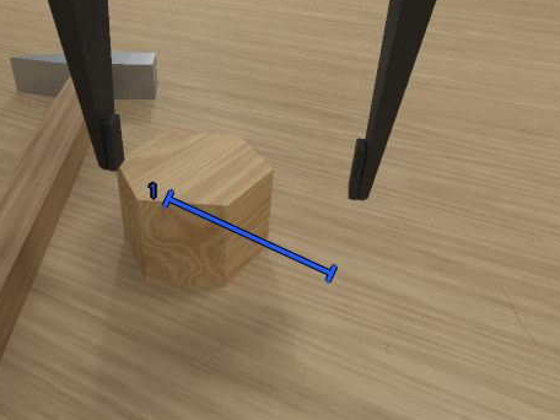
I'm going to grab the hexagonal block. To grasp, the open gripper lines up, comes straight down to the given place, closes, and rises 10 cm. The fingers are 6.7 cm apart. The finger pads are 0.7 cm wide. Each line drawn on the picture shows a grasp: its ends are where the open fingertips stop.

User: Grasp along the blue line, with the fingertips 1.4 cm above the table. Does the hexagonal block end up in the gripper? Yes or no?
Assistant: No
